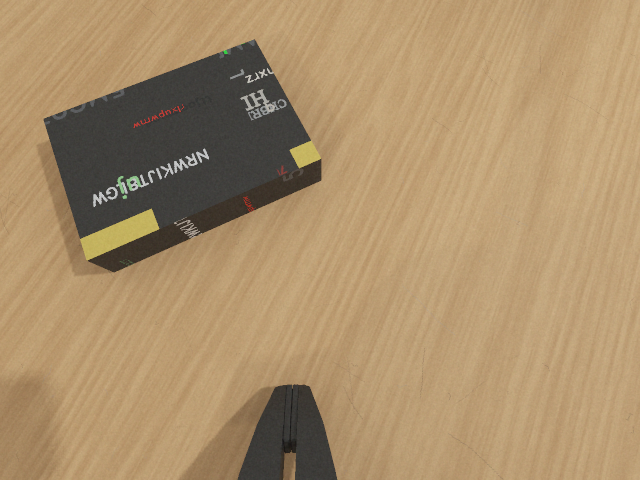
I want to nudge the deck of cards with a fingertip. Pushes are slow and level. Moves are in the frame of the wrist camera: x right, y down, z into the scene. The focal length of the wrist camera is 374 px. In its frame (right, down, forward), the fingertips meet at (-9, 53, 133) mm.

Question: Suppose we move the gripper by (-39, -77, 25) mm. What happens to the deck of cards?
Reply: It slides along with almost no turn.
